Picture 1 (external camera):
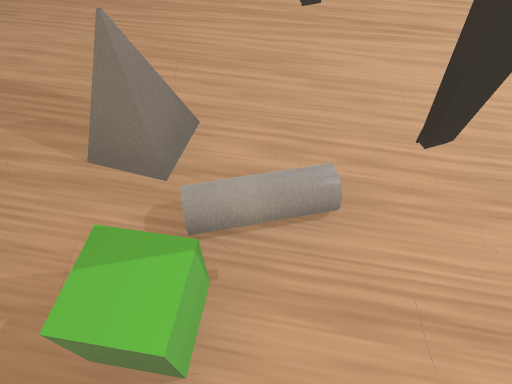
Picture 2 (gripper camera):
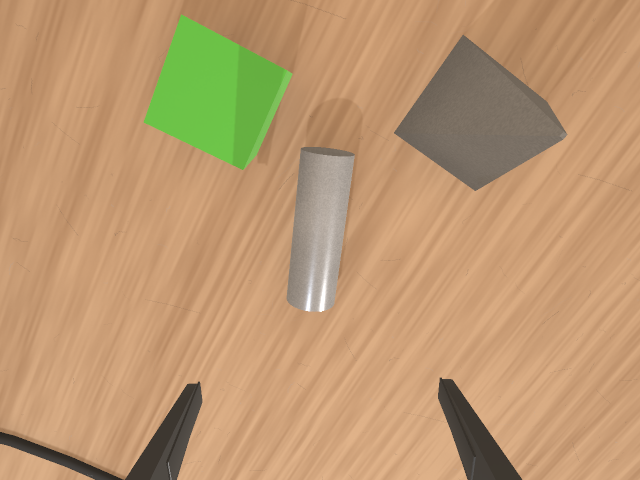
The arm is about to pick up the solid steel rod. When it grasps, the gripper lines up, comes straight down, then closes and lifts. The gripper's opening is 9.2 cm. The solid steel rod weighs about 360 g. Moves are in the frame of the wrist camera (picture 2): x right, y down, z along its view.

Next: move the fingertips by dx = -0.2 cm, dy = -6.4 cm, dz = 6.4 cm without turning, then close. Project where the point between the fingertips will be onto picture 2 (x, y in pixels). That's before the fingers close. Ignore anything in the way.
(316, 228)

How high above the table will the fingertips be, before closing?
0.8 cm

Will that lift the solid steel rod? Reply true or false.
true
